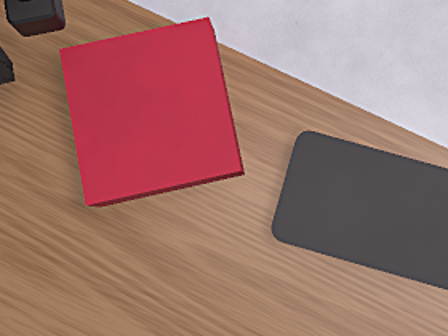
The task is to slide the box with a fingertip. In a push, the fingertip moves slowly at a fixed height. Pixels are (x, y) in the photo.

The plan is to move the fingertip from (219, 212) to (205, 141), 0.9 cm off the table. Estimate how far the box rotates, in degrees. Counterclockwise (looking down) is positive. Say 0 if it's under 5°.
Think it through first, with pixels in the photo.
In the photo, it goes mostly up.
The center of mass is at (153, 113).
The push's line passes right of the center of mass.
Pushing up, right of the center of mass, turns it counterclockwise.
Answer: 15
